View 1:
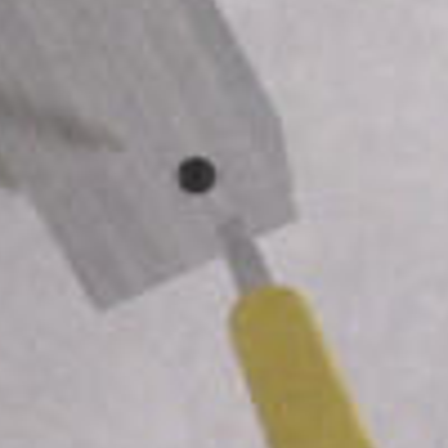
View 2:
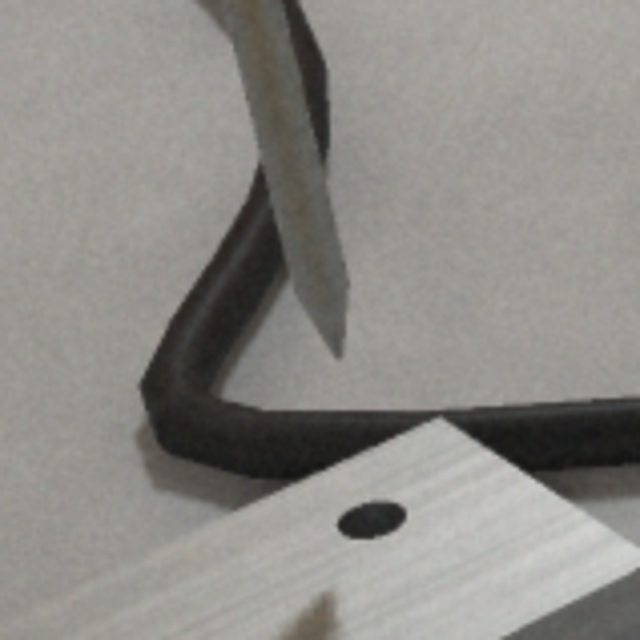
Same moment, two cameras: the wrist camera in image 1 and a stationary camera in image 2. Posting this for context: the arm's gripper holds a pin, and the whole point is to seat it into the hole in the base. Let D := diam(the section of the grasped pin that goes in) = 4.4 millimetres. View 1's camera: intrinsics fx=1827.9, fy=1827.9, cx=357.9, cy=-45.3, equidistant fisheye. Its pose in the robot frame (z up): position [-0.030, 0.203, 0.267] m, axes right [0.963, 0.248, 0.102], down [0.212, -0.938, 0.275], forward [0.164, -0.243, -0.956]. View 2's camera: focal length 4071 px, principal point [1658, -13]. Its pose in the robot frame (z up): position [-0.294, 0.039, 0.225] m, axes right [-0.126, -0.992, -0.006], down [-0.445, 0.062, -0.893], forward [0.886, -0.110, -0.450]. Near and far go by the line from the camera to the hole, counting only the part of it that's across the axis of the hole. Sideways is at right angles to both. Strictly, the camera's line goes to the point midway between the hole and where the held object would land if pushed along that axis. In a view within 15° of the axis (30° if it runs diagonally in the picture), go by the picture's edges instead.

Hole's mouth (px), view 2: [372, 520]
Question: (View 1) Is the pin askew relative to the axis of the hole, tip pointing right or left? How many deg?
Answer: 6° left
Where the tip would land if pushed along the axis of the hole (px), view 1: [222, 173]
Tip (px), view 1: [226, 213]
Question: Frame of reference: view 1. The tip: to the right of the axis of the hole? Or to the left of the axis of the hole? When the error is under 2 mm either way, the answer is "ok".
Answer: Right
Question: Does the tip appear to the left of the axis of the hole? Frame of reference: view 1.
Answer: No
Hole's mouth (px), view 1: [196, 176]
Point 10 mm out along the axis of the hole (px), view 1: [197, 205]
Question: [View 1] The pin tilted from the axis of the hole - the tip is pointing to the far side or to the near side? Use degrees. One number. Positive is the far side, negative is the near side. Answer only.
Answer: 3
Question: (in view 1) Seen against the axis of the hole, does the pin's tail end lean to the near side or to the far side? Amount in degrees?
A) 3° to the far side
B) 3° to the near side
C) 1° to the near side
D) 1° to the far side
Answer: B
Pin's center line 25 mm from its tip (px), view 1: [255, 288]
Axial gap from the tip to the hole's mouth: 14 mm
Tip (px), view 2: [339, 358]
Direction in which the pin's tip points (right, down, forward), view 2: [0.09, 0.92, 0.38]
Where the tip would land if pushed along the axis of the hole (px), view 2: [364, 497]
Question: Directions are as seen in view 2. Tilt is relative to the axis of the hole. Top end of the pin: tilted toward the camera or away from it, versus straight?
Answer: Away
